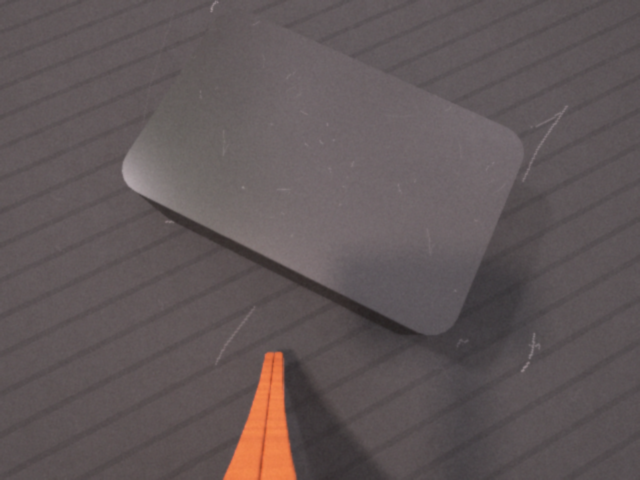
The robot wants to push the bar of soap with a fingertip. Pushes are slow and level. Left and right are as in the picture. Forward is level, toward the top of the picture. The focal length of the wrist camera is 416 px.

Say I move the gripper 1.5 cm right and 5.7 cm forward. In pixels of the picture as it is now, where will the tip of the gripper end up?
(327, 168)

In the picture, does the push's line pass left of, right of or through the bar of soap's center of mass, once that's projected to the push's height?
Through it

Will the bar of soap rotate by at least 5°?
No

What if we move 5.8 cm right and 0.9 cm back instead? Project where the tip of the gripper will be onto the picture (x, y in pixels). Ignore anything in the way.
(482, 392)
